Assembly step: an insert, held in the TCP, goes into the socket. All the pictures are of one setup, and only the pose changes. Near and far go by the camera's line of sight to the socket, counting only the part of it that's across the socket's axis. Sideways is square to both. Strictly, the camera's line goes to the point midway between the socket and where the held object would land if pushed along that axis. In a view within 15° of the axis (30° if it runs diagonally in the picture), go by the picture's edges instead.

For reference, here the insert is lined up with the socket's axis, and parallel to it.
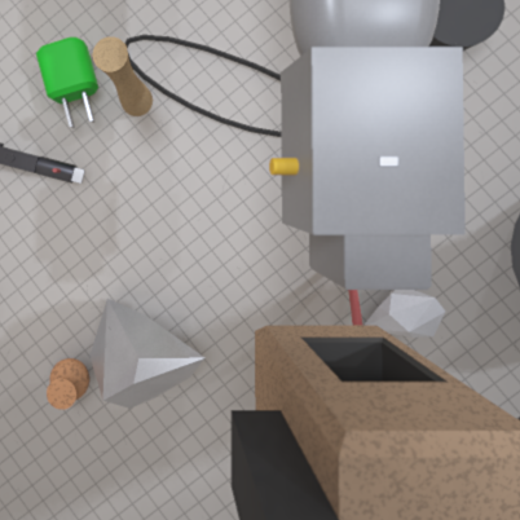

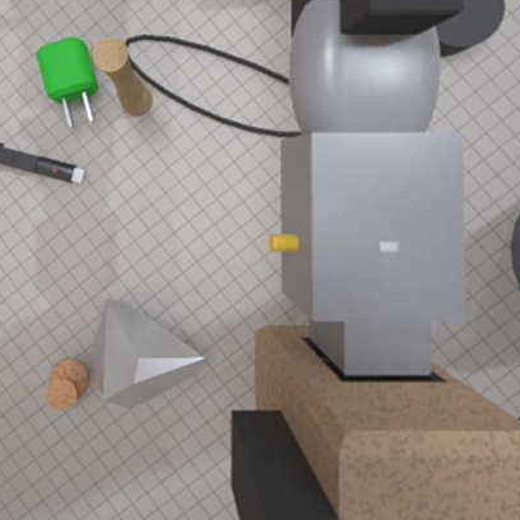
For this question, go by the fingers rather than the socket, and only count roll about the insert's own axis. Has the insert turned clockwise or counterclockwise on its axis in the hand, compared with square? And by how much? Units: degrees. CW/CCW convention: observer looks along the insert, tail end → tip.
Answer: 0°

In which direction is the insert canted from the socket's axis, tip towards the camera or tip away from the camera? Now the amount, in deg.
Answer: 0°

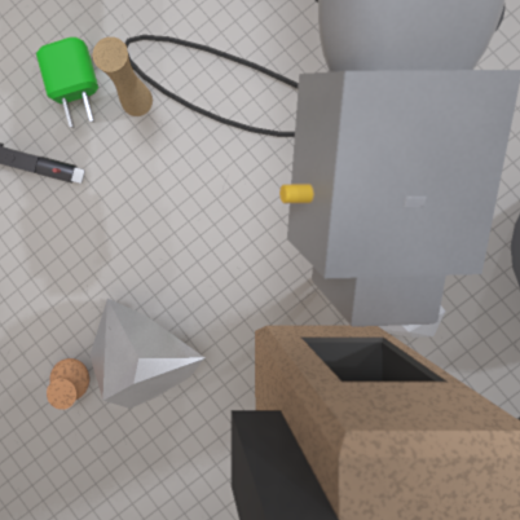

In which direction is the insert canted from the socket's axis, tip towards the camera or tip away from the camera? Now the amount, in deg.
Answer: Away, 12°

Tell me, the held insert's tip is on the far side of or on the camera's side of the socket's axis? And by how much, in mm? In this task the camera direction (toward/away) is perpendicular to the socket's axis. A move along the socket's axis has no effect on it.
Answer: Camera's side, 1.6 mm

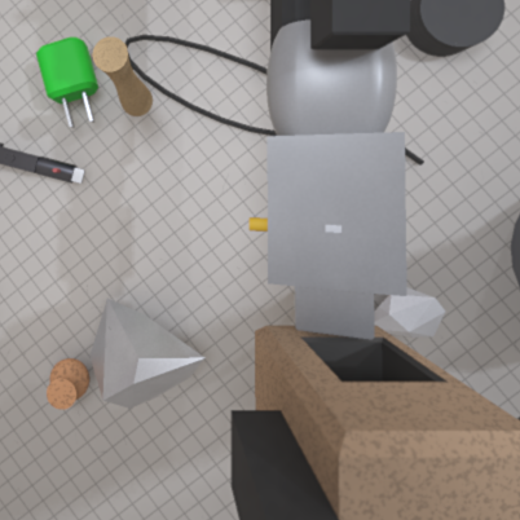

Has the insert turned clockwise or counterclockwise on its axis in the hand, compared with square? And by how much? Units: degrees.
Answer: Clockwise, 20°

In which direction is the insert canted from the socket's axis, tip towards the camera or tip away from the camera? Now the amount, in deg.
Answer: 0°

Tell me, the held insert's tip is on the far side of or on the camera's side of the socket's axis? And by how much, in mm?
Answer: Far side, 14.4 mm

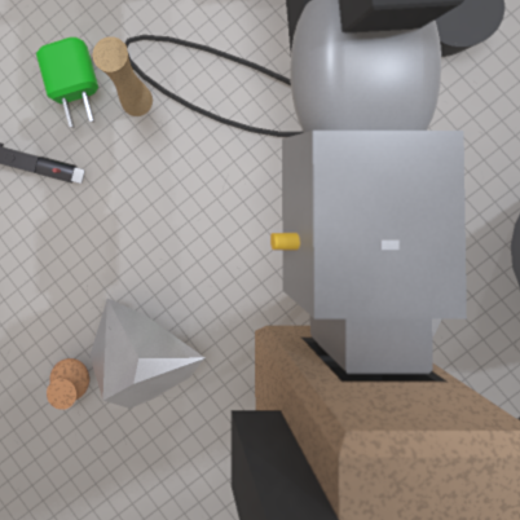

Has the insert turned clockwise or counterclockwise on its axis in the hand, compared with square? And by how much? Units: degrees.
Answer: Clockwise, 1°

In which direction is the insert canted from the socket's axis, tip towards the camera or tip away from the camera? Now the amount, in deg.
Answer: 0°

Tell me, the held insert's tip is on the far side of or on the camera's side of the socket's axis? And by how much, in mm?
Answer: Far side, 0.3 mm

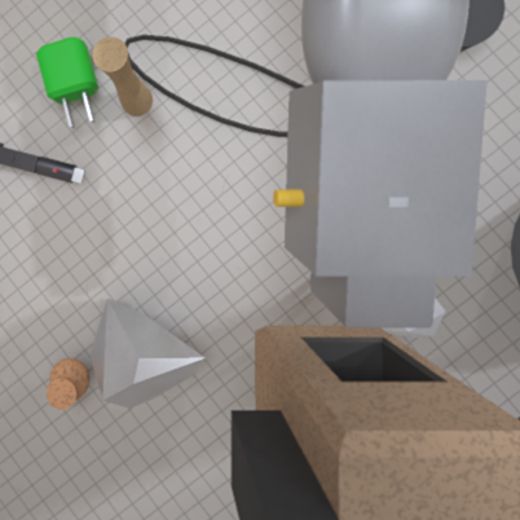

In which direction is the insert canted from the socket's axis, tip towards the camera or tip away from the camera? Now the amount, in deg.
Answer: Away, 6°

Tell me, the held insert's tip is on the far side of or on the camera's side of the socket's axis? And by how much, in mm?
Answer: Camera's side, 0.1 mm

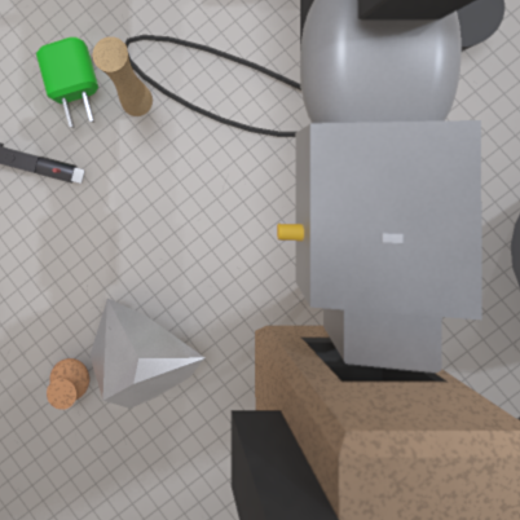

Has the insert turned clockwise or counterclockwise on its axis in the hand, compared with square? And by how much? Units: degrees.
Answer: Clockwise, 12°

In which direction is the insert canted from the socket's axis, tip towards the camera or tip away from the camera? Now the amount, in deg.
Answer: 0°

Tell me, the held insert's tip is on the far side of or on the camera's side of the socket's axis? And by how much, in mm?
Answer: Camera's side, 0.2 mm

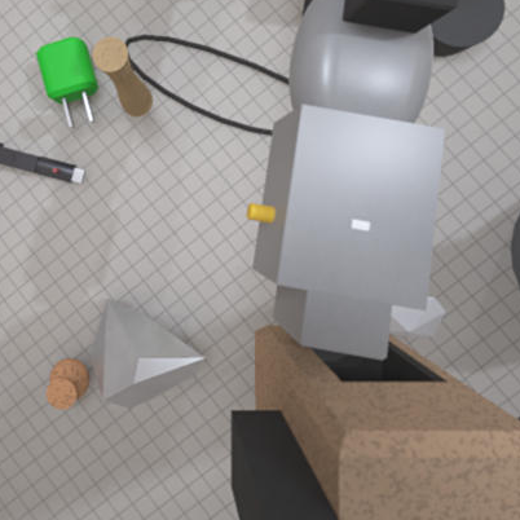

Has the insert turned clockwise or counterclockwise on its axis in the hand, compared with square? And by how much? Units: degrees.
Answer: 0°

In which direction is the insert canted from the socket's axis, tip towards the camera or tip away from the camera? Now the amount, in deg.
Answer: Towards, 8°

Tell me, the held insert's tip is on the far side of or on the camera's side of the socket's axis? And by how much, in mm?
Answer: Camera's side, 4.4 mm
